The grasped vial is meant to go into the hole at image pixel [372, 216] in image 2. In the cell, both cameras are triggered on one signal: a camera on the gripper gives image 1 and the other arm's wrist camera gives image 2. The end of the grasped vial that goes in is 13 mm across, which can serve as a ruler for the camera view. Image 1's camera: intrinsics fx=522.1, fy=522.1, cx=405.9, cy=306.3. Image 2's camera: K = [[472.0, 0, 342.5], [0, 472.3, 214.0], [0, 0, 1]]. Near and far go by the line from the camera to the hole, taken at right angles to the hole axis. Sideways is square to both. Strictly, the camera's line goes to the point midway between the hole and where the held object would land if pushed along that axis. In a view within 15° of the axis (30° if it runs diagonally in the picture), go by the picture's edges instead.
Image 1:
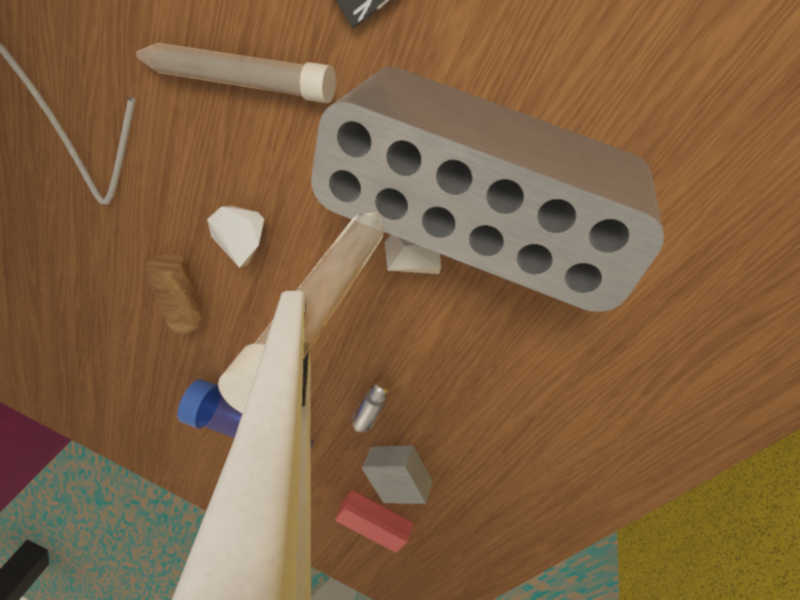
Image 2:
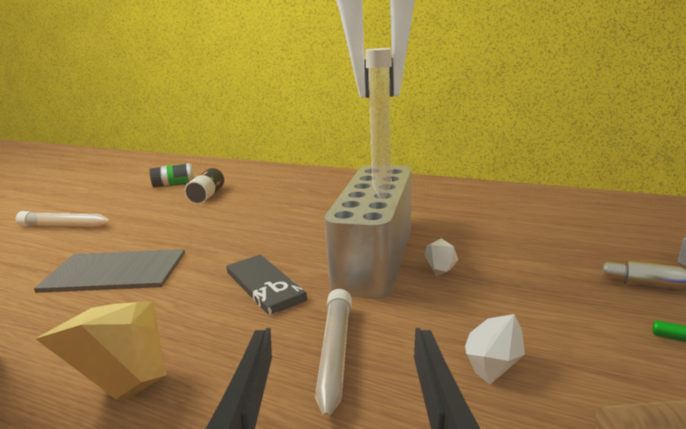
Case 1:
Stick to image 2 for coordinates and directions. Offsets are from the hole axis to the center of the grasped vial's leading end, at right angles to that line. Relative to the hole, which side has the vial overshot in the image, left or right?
Right
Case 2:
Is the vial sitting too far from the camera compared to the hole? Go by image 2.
Yes
